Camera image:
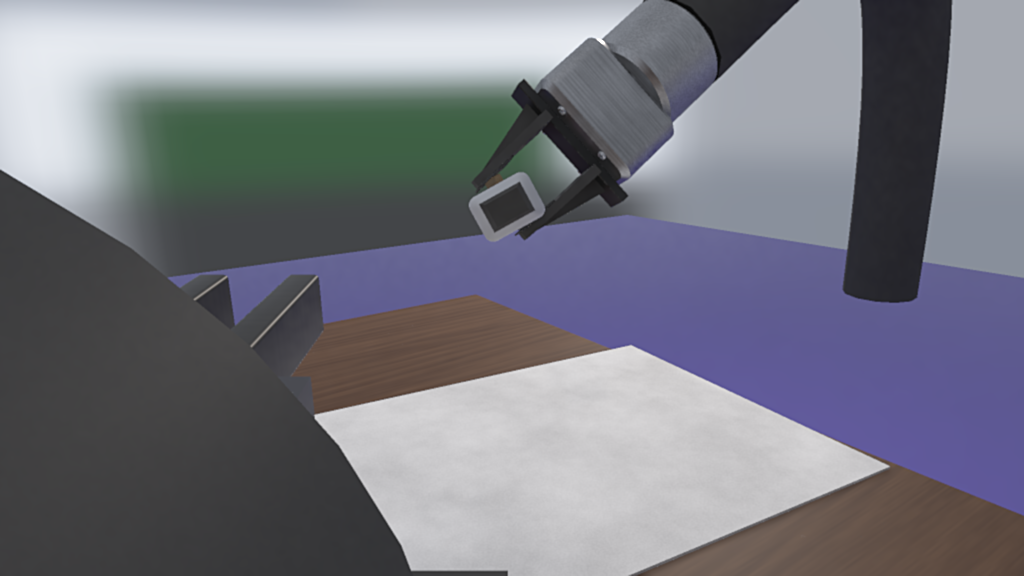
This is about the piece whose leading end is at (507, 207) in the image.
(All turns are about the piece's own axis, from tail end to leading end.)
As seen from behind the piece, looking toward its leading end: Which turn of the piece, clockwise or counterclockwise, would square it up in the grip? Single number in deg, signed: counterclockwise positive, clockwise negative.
-14
